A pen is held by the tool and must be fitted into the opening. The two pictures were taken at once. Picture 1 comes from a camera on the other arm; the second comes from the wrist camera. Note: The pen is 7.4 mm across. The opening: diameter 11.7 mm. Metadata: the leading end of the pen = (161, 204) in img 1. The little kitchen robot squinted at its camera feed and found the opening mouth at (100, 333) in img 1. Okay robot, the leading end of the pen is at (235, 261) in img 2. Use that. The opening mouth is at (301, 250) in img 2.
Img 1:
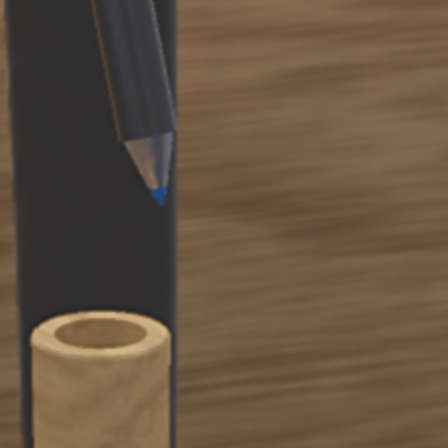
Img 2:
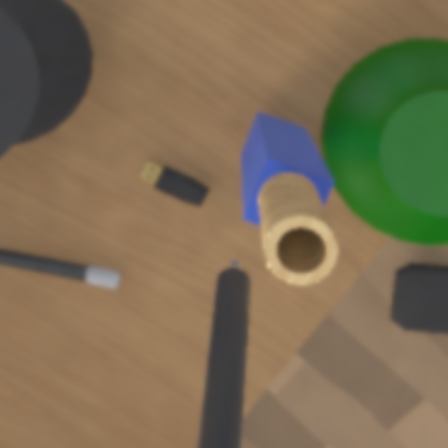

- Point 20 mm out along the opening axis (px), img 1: (99, 177)
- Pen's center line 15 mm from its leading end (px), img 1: (139, 89)
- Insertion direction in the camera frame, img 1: [0.06, 0.94, 0.34]
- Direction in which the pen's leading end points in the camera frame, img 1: [0.22, 0.96, 0.16]
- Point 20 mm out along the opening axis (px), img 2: (307, 274)
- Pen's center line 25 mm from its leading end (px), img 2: (230, 323)
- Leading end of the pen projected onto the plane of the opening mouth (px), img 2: (235, 246)
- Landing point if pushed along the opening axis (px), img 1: (160, 300)
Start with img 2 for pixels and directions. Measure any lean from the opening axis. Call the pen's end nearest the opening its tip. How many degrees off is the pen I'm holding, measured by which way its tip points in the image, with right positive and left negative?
4°
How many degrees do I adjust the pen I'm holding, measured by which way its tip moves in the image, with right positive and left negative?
-4°
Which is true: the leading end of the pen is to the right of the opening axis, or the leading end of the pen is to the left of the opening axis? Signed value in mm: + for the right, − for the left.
-15
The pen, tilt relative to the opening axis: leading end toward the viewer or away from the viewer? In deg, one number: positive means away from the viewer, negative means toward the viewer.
-13
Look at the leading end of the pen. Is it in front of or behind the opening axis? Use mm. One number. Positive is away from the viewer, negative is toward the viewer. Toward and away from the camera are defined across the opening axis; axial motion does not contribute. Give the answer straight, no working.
-3
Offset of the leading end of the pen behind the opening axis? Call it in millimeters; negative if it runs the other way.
-3
